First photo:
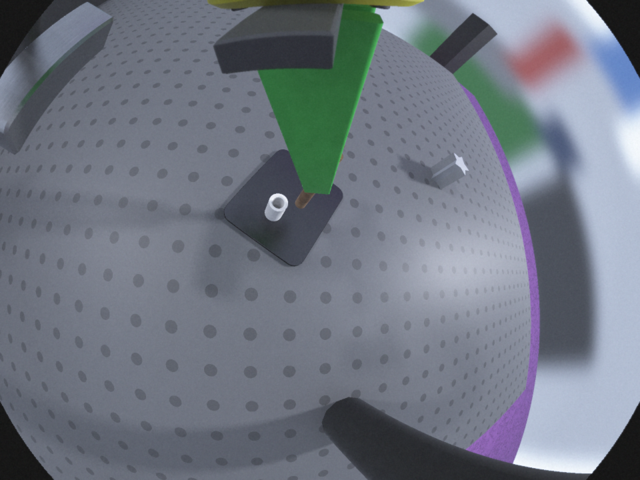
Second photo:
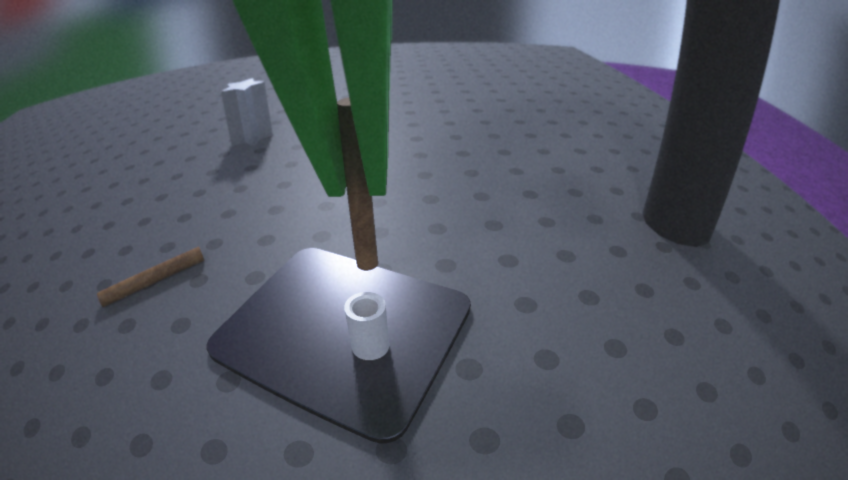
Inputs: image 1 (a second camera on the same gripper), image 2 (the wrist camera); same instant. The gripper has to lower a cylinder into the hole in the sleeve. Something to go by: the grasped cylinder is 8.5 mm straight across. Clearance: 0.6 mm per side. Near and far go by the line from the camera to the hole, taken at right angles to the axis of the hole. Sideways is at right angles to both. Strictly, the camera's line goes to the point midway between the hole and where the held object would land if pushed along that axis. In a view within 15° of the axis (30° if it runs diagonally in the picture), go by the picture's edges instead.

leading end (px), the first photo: [300, 203]
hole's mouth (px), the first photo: [278, 202]
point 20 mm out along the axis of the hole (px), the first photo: [284, 190]
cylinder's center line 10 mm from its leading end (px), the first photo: [304, 197]
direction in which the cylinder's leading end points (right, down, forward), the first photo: [-0.37, 0.27, 0.89]
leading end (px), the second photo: [367, 263]
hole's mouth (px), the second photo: [364, 305]
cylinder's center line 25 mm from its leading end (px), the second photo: [361, 208]
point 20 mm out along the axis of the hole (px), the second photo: [359, 263]
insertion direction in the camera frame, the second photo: [0.01, 0.81, 0.59]
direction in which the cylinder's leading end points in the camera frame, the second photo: [0.01, 0.80, 0.59]
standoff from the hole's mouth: 0.72 cm
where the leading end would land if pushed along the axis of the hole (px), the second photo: [368, 277]
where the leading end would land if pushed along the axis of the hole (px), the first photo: [297, 207]

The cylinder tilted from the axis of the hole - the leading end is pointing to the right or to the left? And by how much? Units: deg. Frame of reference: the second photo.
0°

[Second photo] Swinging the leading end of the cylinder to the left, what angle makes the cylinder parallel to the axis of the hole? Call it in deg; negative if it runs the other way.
0

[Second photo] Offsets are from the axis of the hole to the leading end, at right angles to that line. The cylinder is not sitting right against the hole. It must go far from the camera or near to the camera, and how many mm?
Near to the camera, by 15.5 mm.

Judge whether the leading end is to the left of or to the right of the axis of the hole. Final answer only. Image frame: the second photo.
right
